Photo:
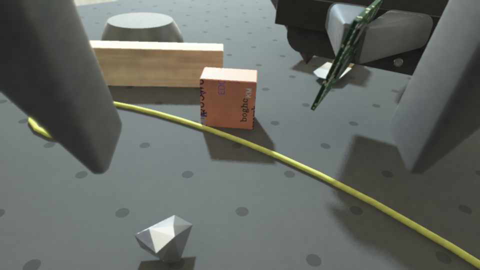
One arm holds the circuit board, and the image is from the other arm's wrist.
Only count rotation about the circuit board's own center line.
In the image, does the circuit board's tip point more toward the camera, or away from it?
toward

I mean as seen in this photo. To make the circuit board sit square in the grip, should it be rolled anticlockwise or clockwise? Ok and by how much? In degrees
anticlockwise, 14 degrees

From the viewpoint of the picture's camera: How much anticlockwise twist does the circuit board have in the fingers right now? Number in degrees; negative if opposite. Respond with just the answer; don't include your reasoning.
-14

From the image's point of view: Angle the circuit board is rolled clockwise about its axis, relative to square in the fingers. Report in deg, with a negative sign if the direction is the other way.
14

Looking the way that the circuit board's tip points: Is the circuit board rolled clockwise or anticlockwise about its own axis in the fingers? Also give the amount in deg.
anticlockwise, 14 degrees
